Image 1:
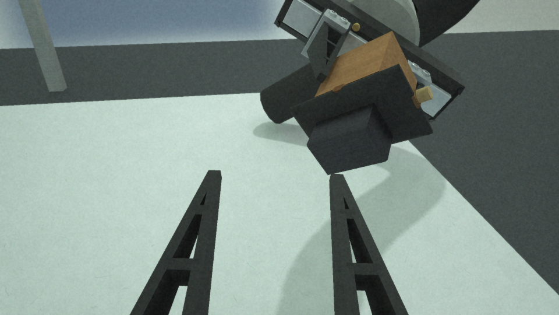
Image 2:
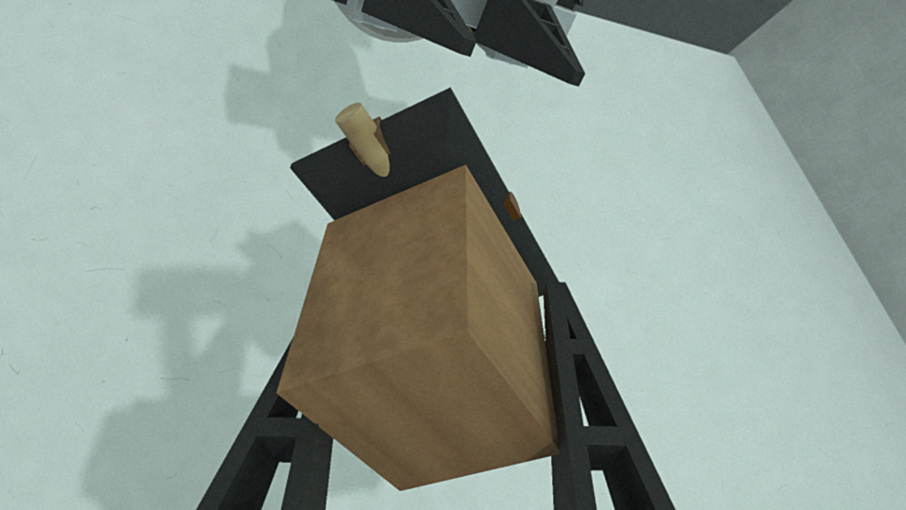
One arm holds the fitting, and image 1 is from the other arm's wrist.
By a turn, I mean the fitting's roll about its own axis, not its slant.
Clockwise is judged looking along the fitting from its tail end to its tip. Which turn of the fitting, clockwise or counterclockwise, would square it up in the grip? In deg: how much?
29 degrees clockwise
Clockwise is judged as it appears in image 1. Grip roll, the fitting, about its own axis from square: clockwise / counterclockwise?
clockwise
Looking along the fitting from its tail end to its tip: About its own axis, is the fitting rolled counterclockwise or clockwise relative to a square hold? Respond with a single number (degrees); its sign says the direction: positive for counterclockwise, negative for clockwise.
29
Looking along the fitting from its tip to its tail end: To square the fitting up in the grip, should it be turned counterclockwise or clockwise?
counterclockwise
